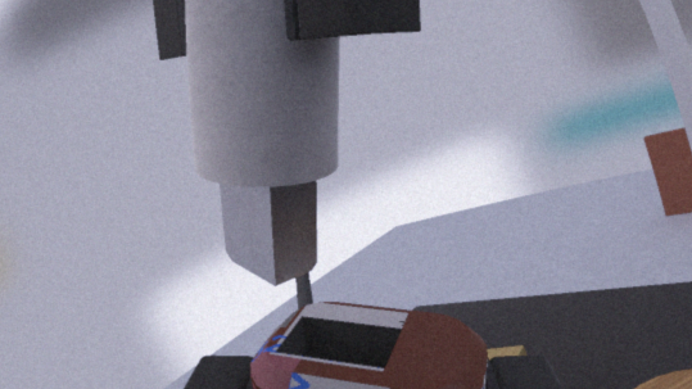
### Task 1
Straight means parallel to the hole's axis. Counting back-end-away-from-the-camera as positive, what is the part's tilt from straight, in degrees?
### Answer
-2 degrees
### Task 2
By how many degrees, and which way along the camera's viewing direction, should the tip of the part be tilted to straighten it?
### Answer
2° toward the camera
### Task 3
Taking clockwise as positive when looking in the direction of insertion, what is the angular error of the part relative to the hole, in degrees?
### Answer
27°
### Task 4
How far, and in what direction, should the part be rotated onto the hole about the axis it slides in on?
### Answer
27 degrees counterclockwise
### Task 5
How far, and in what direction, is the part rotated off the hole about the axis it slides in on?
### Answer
27 degrees clockwise
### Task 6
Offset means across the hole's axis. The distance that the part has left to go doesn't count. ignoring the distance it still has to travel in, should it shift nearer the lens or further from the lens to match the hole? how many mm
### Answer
nearer the lens, 22.0 mm
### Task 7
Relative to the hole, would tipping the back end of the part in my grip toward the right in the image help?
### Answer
No
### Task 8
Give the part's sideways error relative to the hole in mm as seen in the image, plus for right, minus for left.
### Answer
-8.2 mm
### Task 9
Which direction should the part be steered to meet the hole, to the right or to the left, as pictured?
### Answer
It should be steered to the right.
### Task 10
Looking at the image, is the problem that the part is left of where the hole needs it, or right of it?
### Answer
It's left of it.
